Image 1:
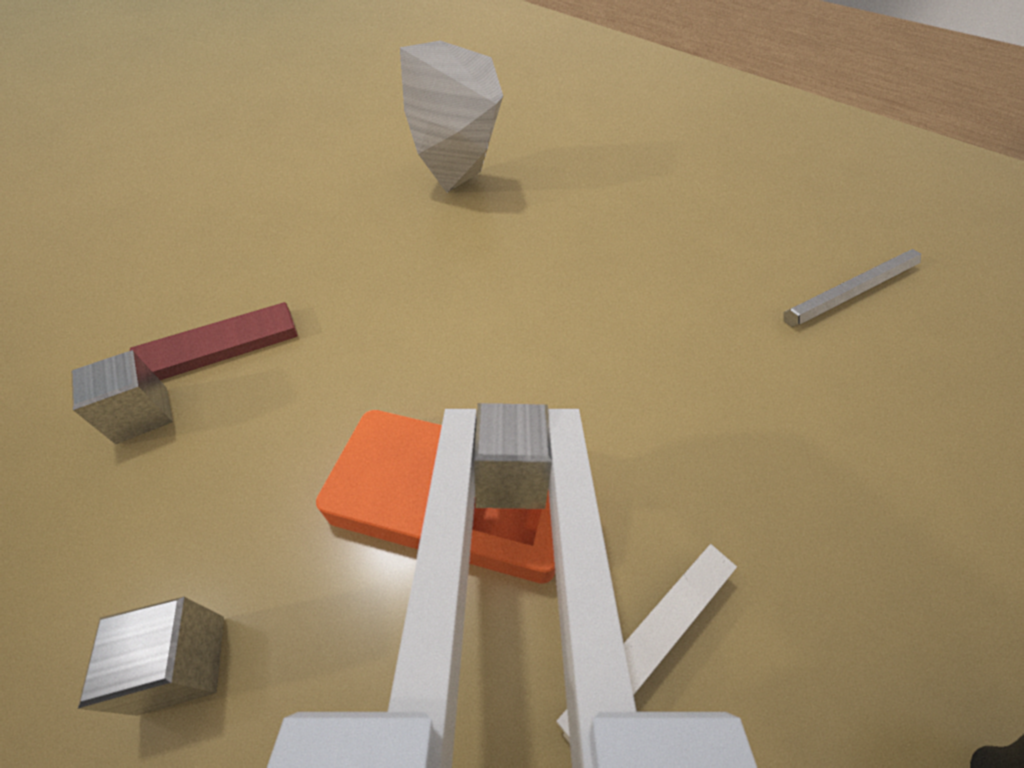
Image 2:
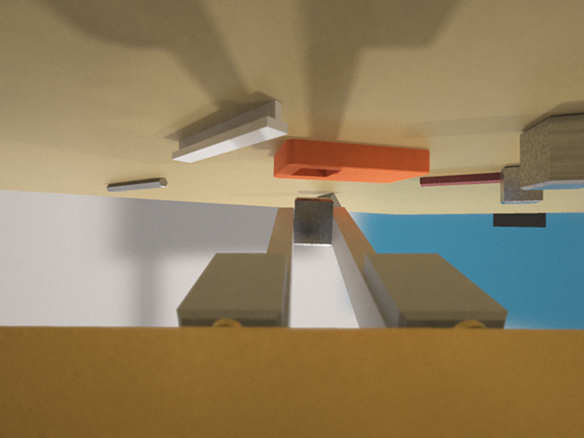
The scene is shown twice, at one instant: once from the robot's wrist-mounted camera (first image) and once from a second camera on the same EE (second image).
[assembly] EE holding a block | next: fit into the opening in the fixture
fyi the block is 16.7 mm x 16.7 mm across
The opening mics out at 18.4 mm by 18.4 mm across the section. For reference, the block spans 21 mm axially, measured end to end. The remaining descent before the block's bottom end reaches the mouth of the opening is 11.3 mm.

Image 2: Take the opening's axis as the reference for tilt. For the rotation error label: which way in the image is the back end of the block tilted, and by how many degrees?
Left, 2°

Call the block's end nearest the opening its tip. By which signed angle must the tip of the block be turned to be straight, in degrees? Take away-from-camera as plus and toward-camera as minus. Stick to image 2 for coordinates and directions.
+7°

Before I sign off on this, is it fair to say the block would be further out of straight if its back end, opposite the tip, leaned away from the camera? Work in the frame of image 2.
Yes

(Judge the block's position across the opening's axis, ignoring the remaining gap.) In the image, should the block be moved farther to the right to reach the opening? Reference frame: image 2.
Yes

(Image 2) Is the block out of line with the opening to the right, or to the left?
left

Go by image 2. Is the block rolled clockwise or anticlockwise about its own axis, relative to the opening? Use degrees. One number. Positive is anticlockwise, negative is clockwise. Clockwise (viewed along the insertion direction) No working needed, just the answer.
15

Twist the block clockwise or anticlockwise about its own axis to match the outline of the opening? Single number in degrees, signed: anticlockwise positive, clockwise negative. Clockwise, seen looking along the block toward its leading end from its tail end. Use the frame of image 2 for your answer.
-15

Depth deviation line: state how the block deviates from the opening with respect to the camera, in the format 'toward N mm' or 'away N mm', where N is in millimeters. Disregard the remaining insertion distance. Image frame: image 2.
away 1 mm

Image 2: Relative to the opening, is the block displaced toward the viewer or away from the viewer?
Away from the viewer

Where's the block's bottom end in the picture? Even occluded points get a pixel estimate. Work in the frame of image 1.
x=510, y=481

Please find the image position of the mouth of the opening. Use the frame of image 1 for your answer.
x=507, y=504

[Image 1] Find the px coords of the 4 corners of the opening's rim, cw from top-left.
x=485, y=467, x=548, y=482, x=533, y=546, x=464, y=527

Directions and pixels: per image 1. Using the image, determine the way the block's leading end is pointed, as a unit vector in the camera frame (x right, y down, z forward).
[-0.03, 0.72, 0.70]

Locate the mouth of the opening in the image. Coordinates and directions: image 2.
x=314, y=173

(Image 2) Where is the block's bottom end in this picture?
x=313, y=197

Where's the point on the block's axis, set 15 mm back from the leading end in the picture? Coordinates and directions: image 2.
x=311, y=230

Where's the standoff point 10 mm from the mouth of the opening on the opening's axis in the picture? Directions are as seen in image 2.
x=314, y=194

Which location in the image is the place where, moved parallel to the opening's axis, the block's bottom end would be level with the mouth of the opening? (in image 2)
x=313, y=173

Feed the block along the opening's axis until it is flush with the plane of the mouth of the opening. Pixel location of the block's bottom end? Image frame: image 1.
x=510, y=500

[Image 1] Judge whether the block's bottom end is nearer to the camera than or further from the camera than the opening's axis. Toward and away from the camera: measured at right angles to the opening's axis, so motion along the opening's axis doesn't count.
further

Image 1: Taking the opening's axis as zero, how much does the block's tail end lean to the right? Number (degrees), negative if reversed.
1
